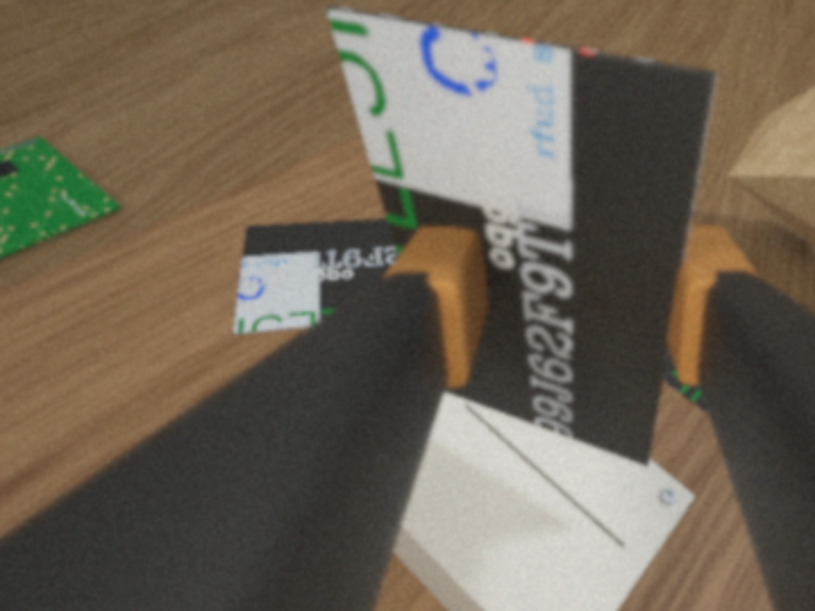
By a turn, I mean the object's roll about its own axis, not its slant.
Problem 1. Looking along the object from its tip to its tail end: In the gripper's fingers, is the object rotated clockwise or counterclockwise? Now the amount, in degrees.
23° counterclockwise
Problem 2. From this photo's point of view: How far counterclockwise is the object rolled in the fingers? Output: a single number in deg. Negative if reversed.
-23
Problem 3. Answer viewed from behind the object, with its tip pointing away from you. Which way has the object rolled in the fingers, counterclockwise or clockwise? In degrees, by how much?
23° clockwise
